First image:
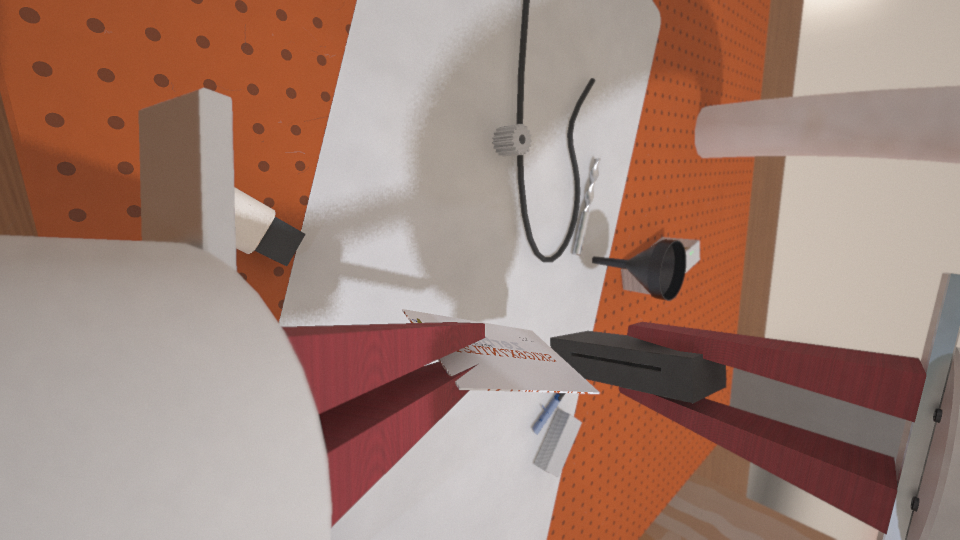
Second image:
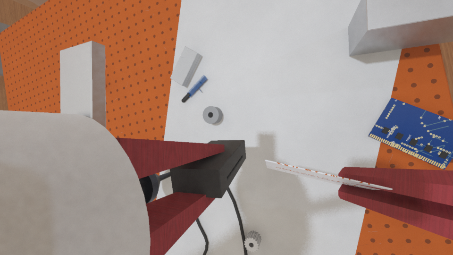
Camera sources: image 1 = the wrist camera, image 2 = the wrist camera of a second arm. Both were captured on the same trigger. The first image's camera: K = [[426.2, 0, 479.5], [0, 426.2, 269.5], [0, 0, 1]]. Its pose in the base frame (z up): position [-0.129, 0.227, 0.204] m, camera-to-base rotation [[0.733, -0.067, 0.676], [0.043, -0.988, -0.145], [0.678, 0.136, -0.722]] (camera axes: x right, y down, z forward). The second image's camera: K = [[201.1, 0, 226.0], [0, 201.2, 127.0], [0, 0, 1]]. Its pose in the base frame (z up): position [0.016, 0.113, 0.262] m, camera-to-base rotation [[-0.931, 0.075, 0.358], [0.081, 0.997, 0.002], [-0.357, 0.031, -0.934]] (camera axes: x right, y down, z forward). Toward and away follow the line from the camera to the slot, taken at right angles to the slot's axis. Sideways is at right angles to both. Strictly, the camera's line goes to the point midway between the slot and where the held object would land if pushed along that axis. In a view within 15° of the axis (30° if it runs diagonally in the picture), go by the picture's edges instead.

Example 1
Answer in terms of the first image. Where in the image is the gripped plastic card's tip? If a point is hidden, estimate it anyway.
[562, 359]

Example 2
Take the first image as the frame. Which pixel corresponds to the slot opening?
[611, 361]

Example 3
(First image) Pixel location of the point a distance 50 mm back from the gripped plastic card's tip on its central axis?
[493, 351]

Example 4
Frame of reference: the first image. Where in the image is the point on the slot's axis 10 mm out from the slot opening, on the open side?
[600, 364]

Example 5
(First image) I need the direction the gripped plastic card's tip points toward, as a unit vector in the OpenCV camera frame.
[0.75, 0.20, 0.63]

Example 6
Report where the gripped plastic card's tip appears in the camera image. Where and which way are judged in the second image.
[266, 164]

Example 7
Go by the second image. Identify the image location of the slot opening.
[235, 165]

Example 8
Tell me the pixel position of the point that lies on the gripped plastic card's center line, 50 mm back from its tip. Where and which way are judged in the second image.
[325, 178]

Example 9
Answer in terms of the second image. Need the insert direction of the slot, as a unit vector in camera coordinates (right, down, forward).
[-0.95, 0.04, 0.30]

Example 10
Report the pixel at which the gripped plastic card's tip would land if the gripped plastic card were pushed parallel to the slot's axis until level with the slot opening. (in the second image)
[239, 163]

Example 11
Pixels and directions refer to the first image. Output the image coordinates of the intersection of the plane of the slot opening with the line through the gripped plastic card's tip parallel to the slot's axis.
[591, 352]

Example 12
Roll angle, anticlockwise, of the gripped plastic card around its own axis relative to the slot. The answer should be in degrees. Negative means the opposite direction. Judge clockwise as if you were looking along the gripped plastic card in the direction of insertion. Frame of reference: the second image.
-28

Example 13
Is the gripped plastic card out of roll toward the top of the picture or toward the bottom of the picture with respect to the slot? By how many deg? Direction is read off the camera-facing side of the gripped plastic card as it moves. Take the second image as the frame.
Up, 28 degrees

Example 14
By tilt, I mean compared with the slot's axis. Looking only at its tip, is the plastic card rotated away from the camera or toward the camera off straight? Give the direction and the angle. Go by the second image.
Toward the camera, 4°

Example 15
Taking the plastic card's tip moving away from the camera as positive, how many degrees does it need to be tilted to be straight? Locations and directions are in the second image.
4°

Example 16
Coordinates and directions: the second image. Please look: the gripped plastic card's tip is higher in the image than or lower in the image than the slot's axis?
Higher

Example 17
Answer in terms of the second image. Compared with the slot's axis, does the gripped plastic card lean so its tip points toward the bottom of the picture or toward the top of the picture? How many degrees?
Up, 12 degrees

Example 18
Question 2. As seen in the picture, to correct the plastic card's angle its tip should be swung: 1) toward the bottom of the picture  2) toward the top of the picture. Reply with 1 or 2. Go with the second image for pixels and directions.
1

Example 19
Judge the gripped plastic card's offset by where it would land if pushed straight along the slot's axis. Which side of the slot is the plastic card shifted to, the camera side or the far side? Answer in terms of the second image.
The far side, 13 mm.

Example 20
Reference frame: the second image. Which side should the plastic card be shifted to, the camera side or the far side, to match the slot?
The camera side, 13 mm.

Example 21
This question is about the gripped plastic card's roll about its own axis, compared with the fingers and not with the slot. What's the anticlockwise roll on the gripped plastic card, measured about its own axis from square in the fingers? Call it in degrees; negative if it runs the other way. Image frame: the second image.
-28

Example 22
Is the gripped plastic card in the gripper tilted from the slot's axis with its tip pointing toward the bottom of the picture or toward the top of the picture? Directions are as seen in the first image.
Down

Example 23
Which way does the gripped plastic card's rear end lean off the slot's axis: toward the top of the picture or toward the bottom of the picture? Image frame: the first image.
Up

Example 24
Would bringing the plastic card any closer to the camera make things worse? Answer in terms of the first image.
No
